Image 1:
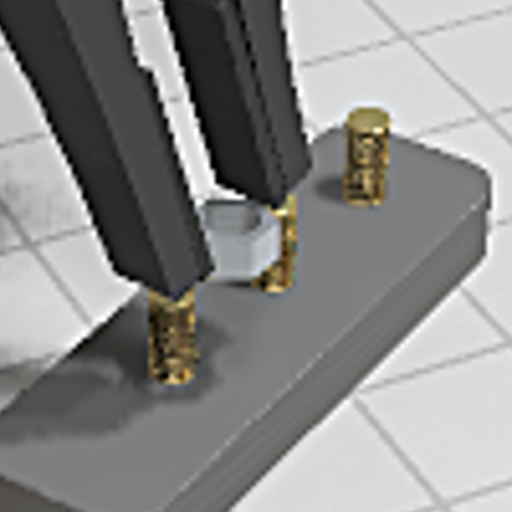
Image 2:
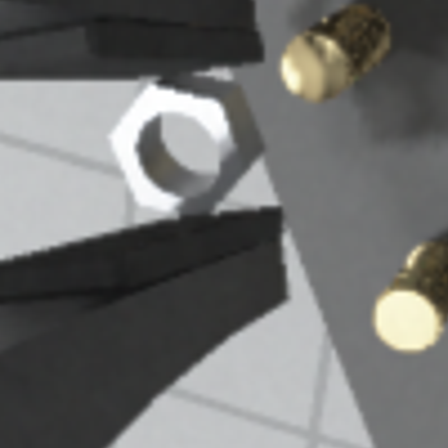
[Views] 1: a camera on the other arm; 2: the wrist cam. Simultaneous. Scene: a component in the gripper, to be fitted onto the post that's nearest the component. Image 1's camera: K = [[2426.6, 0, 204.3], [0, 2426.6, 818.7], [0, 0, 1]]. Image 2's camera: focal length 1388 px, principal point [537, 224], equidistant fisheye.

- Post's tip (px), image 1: [171, 292]
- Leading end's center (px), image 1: [230, 258]
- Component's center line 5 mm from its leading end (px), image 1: [231, 220]
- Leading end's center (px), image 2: [201, 131]
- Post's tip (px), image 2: [314, 68]
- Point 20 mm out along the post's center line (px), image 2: [212, 141]
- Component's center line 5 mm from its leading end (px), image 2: [177, 154]
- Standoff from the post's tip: 7.1 mm
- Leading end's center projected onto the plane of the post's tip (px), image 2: [237, 106]
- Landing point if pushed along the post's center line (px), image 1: [230, 308]
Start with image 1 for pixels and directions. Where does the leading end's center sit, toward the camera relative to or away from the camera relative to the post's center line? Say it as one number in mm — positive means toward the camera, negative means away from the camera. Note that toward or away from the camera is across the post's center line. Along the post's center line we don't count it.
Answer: 3.4
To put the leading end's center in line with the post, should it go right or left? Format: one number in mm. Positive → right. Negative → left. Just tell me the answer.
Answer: -7.1
